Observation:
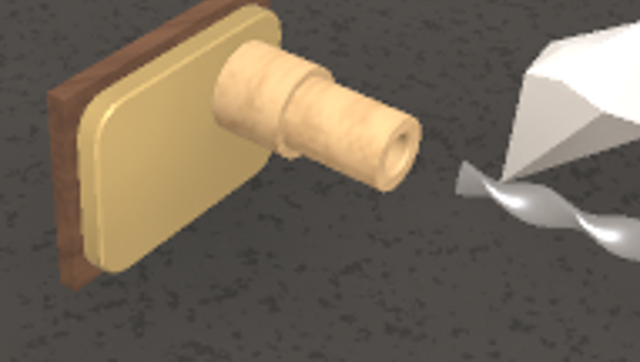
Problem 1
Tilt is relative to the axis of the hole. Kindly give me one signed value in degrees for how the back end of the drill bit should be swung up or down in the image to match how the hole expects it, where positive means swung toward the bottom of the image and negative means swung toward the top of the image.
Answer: +4.2°
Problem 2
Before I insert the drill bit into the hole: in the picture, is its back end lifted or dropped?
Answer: Lifted
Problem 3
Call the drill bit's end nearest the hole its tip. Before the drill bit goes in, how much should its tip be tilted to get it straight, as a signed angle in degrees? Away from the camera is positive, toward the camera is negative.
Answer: +4.6°
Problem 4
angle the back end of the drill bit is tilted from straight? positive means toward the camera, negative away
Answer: -4.6°
